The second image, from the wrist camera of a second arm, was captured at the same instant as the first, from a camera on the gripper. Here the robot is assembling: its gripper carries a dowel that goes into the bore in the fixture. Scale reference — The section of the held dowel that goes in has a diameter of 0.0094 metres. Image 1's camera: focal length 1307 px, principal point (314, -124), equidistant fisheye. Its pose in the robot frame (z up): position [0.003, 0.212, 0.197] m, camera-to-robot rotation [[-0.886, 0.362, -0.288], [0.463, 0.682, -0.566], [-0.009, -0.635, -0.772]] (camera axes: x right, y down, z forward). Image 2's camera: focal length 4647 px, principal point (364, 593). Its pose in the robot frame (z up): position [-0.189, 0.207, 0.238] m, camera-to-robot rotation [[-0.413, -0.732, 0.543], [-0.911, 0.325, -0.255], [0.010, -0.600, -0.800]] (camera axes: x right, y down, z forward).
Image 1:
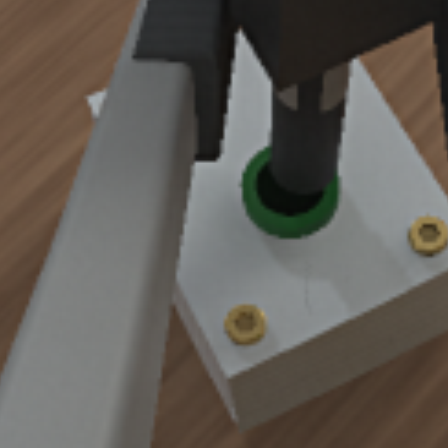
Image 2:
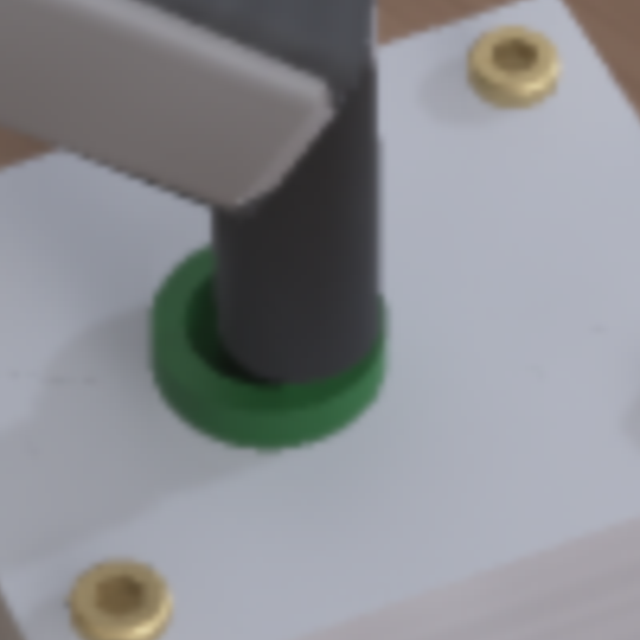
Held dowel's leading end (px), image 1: (303, 163)
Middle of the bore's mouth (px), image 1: (290, 184)
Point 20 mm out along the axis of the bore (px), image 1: (286, 115)
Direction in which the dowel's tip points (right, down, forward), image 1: [-0.04, 0.62, 0.78]
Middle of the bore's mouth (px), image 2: (268, 320)
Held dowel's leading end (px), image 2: (299, 317)
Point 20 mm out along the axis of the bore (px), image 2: (266, 82)
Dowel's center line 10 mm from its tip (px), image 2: (295, 207)
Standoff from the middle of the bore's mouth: 2.7 mm
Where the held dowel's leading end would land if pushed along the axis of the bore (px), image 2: (299, 347)
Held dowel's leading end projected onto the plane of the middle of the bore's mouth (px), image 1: (304, 172)
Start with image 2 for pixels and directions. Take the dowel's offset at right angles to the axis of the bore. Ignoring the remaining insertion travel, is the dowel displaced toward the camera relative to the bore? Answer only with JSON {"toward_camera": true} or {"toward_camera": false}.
{"toward_camera": true}
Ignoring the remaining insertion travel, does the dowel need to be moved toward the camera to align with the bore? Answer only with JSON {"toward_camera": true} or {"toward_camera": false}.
{"toward_camera": false}
